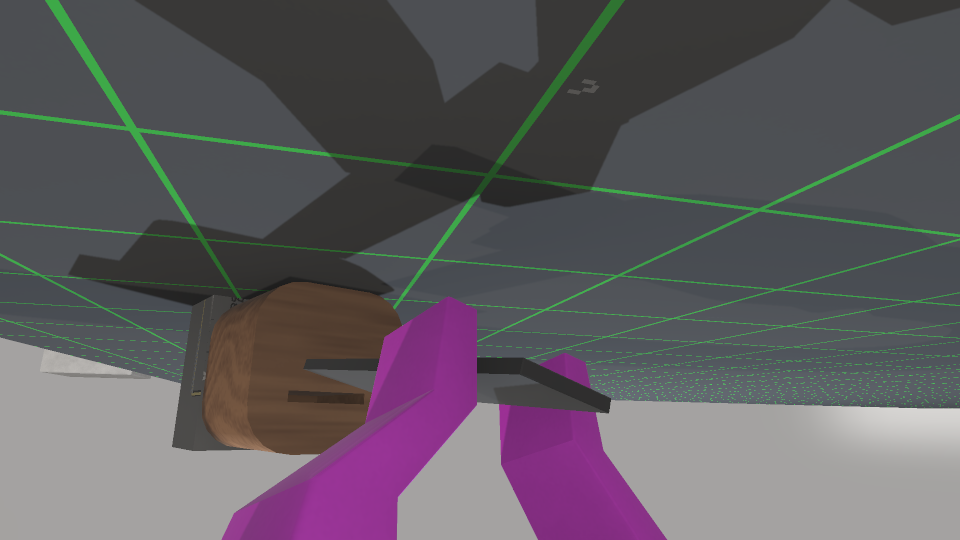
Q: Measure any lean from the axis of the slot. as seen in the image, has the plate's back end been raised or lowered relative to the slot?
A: it's been lowered.

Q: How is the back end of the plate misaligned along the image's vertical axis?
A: Tilted down

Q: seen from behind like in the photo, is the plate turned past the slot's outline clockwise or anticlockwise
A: clockwise

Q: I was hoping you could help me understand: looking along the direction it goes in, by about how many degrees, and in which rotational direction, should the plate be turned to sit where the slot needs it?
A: 14° counterclockwise

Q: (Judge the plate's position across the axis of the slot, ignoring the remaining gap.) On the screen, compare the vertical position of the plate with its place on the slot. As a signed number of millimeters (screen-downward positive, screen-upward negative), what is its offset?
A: -5.0 mm

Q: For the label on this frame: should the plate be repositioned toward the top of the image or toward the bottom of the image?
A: Bottom

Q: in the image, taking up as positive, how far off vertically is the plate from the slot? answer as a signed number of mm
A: +5.0 mm
